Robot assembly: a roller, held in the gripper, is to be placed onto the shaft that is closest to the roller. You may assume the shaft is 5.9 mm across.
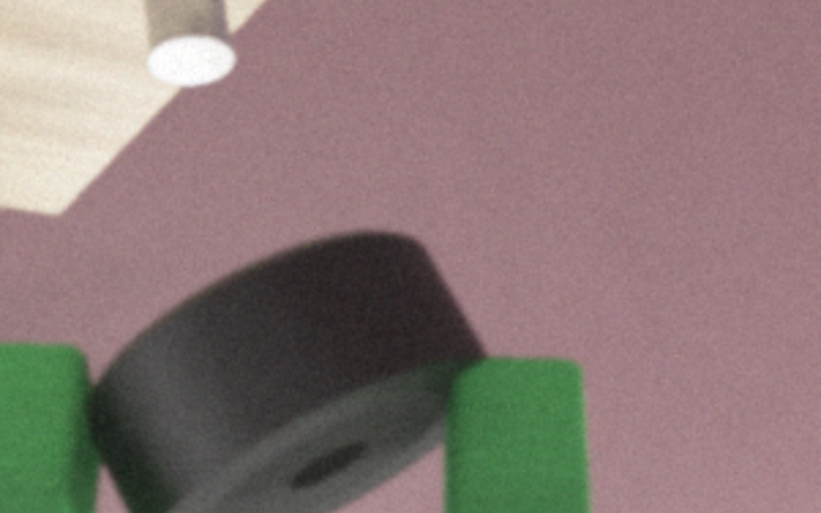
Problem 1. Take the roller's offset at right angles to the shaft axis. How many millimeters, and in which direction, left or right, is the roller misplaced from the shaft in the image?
2.3 mm, right
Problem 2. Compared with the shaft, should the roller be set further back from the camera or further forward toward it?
Further forward
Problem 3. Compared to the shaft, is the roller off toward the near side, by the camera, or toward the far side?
Toward the far side, 5.2 mm.
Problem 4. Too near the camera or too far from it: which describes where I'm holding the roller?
Too far from it.
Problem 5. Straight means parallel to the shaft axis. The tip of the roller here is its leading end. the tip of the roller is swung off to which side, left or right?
left
